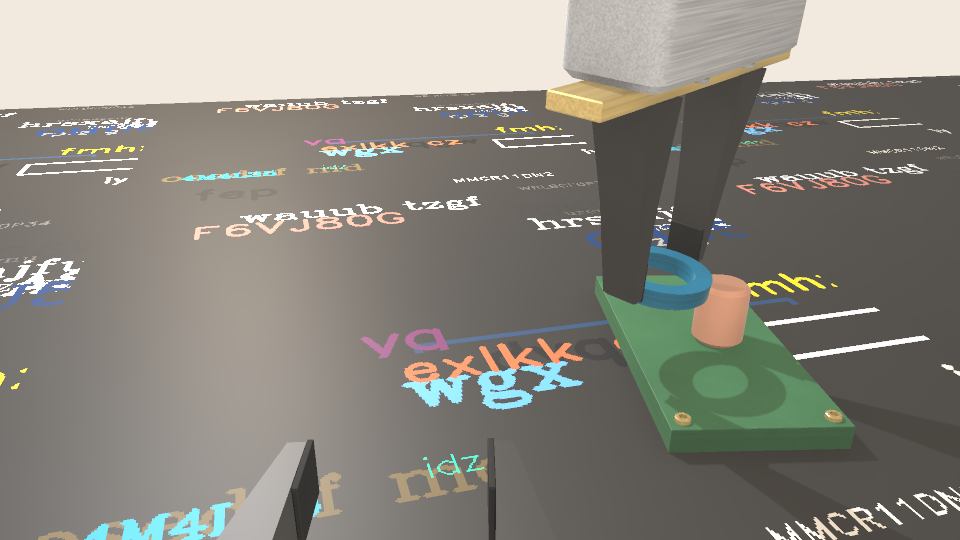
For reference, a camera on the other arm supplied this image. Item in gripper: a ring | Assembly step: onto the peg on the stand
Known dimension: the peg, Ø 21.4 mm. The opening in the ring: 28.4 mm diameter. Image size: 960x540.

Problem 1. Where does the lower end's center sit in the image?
x=655, y=283
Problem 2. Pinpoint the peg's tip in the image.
x=725, y=282
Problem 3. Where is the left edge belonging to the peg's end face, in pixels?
x=703, y=279
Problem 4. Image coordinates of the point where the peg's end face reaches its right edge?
x=746, y=285
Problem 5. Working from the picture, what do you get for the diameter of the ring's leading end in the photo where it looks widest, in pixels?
107
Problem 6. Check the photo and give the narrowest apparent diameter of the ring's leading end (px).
45
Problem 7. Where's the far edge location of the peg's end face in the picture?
x=725, y=274
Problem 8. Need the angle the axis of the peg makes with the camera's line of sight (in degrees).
67
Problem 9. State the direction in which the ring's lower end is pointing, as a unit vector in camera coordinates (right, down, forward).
[-0.11, 0.88, 0.46]
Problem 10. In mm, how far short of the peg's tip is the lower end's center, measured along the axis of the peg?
5.2 mm
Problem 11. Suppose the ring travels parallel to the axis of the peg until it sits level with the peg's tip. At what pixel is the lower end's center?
x=653, y=295
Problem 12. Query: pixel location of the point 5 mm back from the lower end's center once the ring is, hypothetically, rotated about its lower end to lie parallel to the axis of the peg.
x=656, y=272
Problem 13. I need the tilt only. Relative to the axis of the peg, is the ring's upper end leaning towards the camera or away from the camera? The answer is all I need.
Towards
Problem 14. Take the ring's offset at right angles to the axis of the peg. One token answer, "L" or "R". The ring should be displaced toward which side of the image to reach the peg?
R
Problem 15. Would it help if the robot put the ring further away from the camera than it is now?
Yes
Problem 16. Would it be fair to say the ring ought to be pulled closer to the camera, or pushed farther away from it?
pushed
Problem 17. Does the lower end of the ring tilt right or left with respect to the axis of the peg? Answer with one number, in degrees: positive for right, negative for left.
-6
